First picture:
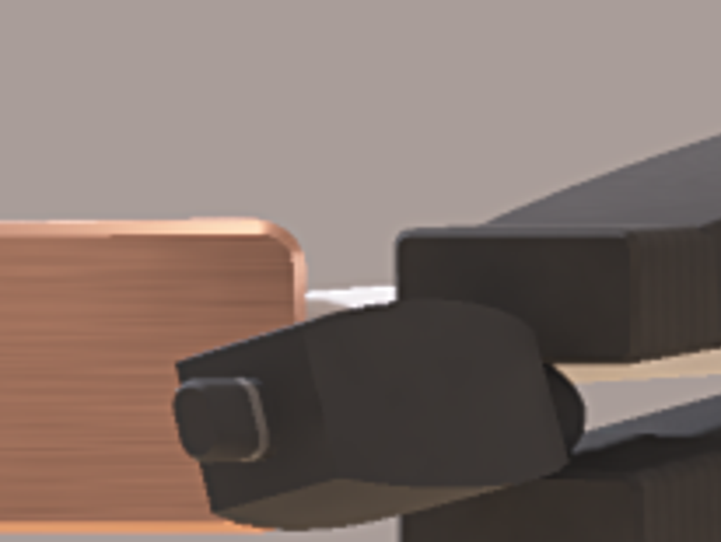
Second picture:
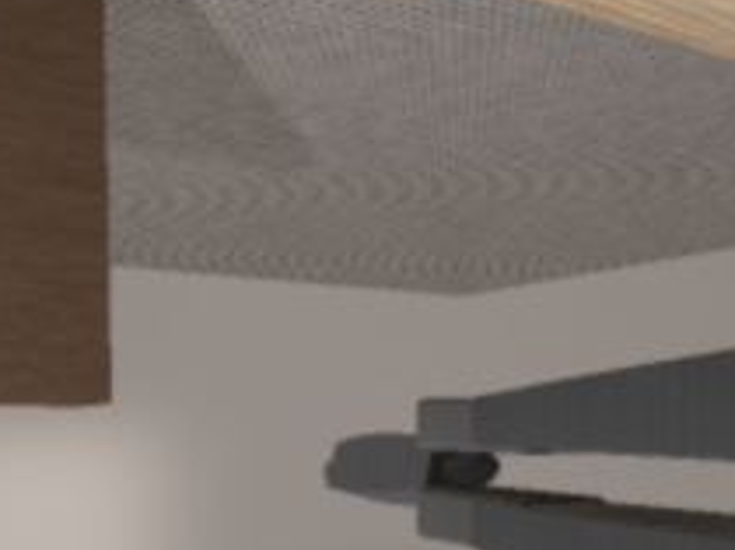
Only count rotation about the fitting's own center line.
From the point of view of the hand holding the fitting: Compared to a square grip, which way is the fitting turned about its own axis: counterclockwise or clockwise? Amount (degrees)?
Clockwise, 16 degrees
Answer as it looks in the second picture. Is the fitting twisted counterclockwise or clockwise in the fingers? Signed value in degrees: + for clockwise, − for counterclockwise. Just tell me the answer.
+16
